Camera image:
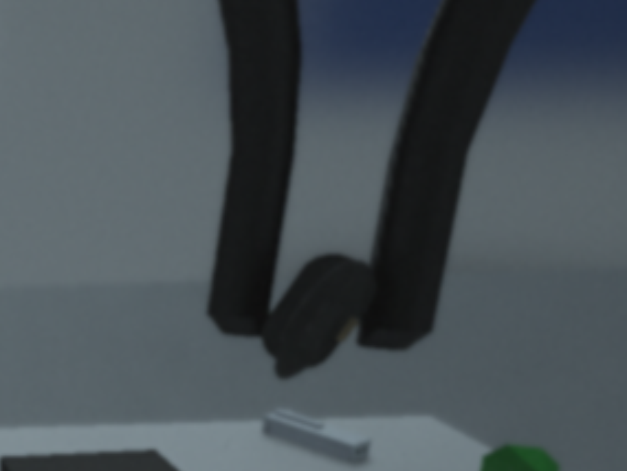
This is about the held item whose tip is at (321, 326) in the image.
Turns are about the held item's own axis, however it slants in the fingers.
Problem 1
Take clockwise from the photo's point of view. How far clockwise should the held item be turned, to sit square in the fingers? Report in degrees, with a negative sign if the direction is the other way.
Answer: -25
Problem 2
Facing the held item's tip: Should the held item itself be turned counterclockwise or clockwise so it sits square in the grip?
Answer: counterclockwise
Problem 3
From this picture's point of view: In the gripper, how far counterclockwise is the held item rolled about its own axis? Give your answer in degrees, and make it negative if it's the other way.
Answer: -25
